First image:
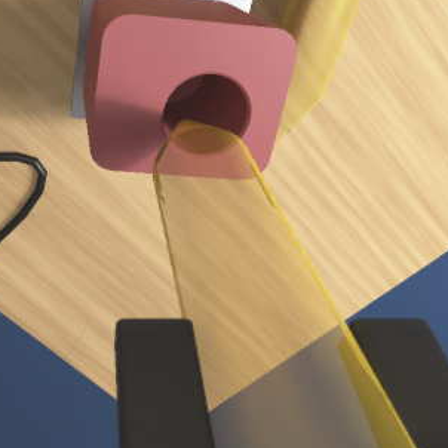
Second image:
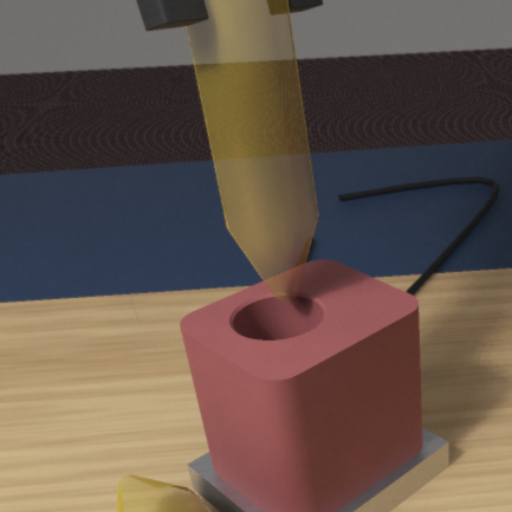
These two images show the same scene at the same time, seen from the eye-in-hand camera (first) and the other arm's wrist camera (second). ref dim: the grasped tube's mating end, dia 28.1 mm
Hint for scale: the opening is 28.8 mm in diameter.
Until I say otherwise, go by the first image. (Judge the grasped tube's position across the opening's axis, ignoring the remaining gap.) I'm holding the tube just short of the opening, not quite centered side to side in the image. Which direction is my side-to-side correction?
Rightward.

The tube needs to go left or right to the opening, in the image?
Right

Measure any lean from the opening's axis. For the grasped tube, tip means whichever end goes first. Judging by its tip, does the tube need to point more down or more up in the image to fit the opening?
down

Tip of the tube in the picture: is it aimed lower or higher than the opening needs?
higher
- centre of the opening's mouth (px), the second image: [278, 314]
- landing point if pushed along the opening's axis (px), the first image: [184, 126]
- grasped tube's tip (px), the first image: [186, 129]
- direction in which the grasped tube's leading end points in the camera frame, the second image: [0.07, 0.89, 0.46]
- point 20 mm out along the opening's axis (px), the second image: [269, 258]
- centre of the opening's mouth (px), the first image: [205, 116]
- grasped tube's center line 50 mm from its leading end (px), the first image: [222, 225]

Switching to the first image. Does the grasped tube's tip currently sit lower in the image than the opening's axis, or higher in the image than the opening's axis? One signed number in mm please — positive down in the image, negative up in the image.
3.4
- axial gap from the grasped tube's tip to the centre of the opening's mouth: 2.8 mm

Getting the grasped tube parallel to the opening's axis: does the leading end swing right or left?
left

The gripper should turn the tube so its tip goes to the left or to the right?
So the tip goes to the left.
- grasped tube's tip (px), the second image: [286, 295]
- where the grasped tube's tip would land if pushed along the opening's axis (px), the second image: [287, 302]

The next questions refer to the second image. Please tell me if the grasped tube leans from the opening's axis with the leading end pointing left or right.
right
